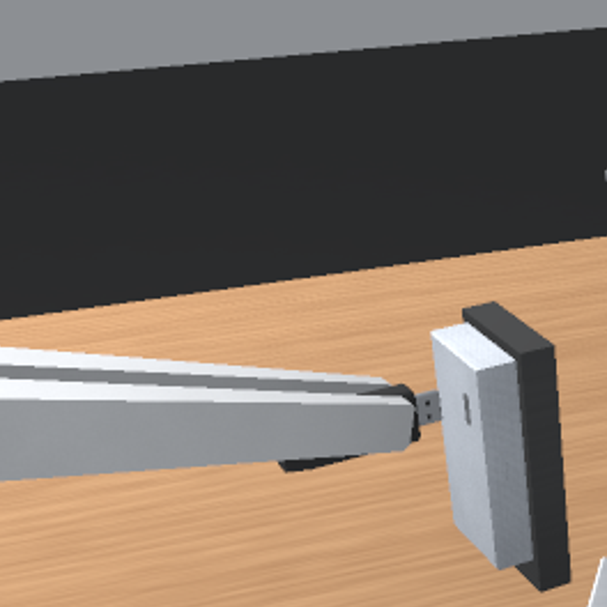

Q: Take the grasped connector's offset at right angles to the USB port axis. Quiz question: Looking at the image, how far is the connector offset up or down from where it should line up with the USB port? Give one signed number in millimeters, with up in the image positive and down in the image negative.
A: +2.8 mm
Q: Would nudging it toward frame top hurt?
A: Yes
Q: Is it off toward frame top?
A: Yes
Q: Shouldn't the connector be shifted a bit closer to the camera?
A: Yes
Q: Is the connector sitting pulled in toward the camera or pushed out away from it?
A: Pushed out away from the camera, 12.6 mm.
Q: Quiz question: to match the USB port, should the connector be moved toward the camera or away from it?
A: Toward it
